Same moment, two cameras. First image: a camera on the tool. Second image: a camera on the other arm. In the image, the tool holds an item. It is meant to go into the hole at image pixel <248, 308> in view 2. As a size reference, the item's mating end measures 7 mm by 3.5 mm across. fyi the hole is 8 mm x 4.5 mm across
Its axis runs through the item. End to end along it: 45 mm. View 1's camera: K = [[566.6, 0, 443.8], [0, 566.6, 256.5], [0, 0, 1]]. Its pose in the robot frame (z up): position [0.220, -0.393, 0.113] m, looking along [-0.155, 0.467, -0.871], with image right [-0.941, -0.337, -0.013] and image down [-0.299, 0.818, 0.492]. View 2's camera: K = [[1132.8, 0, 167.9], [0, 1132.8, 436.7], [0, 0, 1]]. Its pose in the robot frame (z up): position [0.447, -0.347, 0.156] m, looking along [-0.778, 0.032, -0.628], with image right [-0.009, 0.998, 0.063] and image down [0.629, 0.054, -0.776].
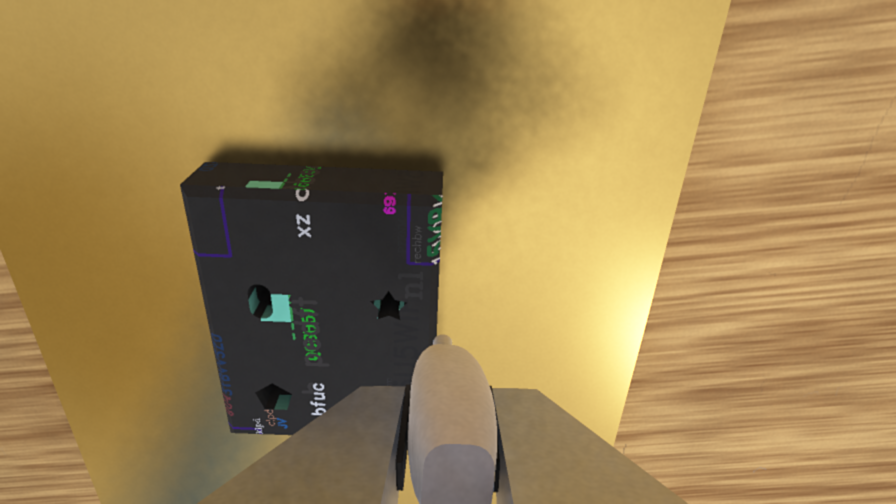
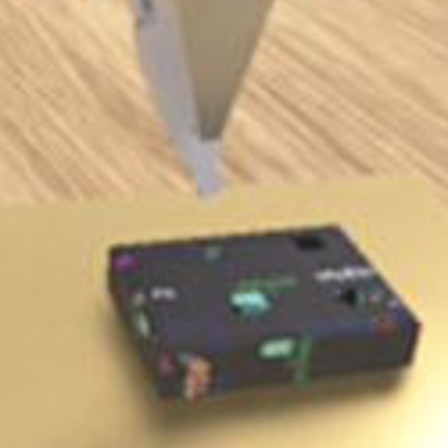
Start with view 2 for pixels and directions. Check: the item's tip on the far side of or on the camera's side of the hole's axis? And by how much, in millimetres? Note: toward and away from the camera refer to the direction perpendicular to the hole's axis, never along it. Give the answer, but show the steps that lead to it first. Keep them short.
View 2: tip at [211, 191], hole at [248, 308]
View 1: tip at [441, 352], hole at [260, 301]
Let g be the gap along the axis, d the offset away from view 2's camera, and s the offset to the right in view 2
s ≈ -11.3 mm
In view 2 it looks 26.5 mm out along the axis: 0.85 g + 0.53 d + 0.01 s = 26.5
In view 1 it looks 32.4 mm across the axis (right is positive): 0.99 d + 0.11 s = 32.4
Solving: g = 10.1 mm, d = 34.0 mm
=> Far side, 34.0 mm
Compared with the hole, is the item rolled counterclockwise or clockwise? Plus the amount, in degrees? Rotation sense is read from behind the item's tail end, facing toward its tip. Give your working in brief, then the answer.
Across its tip, its midline runs from [198, 197] to [224, 186]
Matched to the hole, that would run from [198, 197] to [224, 185]
So it's rolled about 2° clockwise
=> Clockwise, 2°
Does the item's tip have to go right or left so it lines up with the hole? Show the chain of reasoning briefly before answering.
Tip at [211, 191], hole at [248, 308]
Gap along the axis ≈ 10.3 mm
Pushed straight in, it lands at [207, 230]
Its miss has a component of 48.4 px left
Scale that way ≈ 4.29 px/mm
Offset = 48.4 / 4.29 = 11.3 mm
=> Right
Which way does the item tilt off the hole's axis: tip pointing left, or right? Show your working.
Tip at [211, 191]
30 mm back along its center line: [173, 79]
If it were straight, that would be at [223, 69]
The difference has a component of 48.0 px left
At about 4.49 px/mm, that's 48.0 / 4.49 = 10.7 mm
Its tail end leans asin(10.7 / 30) = 21° that way, so its tip points right
=> Right
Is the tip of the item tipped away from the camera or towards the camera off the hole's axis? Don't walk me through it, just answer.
Away
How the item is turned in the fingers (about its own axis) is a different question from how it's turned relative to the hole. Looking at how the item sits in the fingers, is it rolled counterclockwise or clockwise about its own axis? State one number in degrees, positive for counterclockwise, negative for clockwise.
-3
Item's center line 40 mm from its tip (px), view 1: [454, 462]
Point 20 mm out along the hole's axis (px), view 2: [258, 228]
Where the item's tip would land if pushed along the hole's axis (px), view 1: [442, 319]
